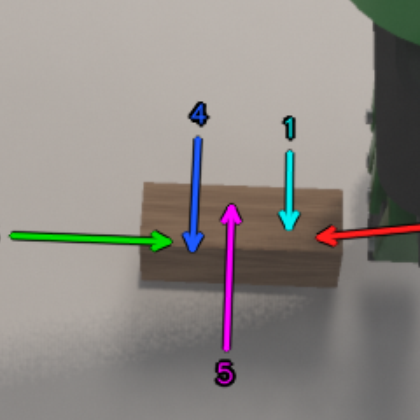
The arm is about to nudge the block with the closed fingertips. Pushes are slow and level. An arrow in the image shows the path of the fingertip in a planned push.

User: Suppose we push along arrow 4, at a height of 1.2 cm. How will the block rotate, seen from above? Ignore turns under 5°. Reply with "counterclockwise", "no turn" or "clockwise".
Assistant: counterclockwise
